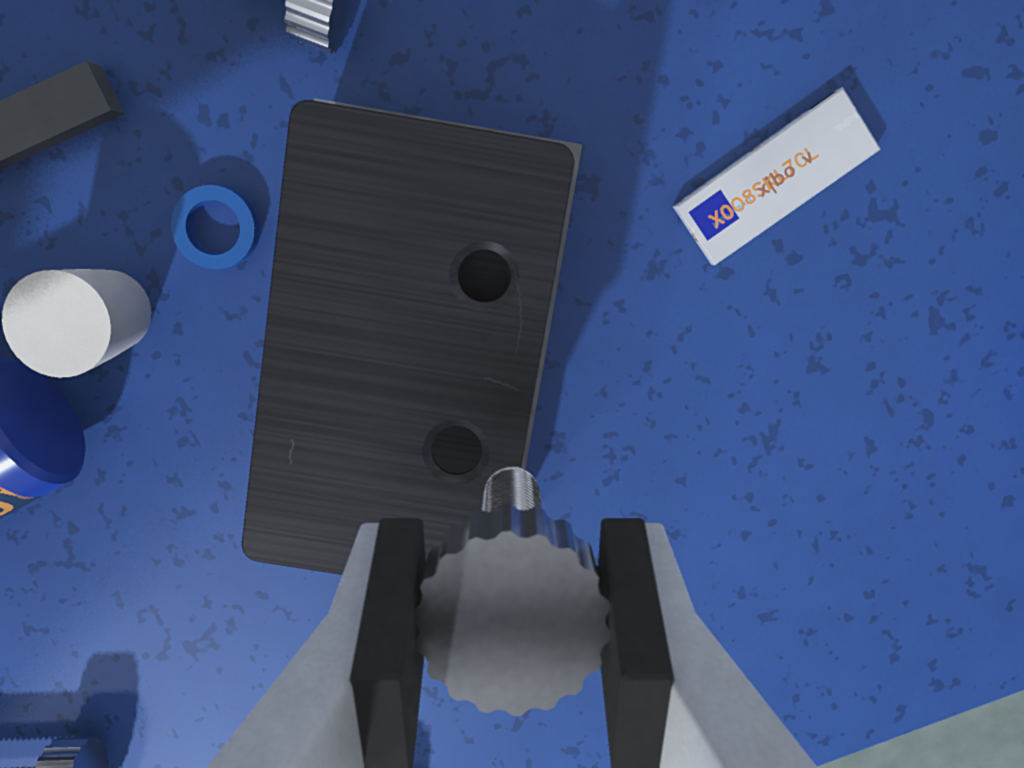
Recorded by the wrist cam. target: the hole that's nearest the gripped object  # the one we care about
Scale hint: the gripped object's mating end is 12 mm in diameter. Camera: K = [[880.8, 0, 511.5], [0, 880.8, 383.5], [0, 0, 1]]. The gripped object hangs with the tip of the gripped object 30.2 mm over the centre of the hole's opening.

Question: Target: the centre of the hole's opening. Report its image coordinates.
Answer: (456, 452)
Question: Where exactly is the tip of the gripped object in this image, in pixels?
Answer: (511, 492)
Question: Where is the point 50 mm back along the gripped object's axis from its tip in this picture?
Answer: (511, 594)
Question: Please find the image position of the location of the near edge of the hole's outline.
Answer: (458, 427)
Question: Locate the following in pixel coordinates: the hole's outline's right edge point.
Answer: (481, 455)
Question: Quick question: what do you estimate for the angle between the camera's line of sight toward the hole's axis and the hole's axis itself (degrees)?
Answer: 16 deg
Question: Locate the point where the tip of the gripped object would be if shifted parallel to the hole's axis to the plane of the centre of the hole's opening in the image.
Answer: (511, 453)
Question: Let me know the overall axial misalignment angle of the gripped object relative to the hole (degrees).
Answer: 0 deg
